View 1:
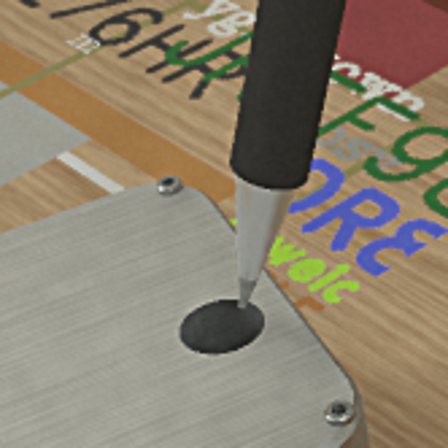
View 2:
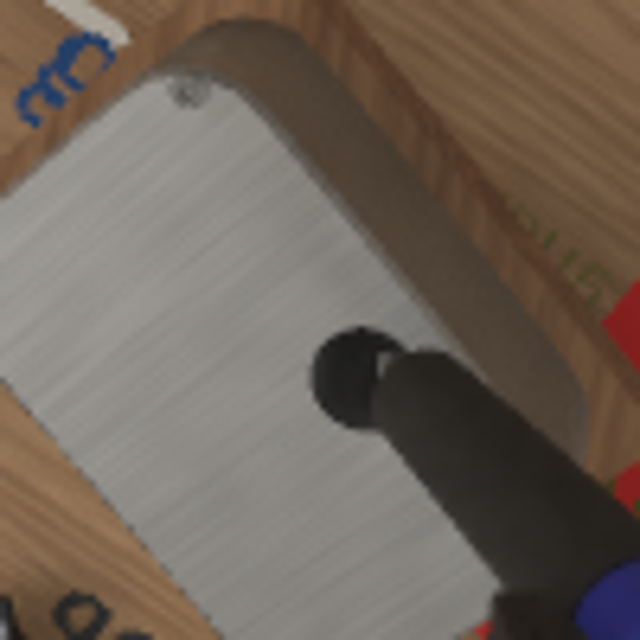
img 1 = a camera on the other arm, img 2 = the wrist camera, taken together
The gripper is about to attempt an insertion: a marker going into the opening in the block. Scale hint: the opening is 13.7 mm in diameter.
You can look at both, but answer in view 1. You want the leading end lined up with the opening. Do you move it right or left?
left
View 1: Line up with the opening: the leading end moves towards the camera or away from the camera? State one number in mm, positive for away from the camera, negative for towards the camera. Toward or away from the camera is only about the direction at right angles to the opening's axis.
-1.8
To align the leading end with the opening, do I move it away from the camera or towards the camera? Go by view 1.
towards
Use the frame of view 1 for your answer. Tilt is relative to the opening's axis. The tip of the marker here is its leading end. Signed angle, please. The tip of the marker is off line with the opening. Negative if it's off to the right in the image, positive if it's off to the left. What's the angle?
20°
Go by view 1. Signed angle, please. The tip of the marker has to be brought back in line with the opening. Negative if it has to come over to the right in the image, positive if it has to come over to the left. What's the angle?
-20°
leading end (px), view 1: [242, 306]
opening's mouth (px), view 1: [222, 326]
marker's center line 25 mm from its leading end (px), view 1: [268, 172]
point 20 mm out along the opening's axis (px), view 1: [195, 224]
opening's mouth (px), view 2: [364, 380]
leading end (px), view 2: [384, 360]
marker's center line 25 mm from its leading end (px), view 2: [423, 401]
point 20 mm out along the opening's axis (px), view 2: [338, 437]
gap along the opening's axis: 1.6 mm
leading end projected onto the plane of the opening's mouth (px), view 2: [385, 356]
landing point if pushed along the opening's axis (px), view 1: [244, 314]
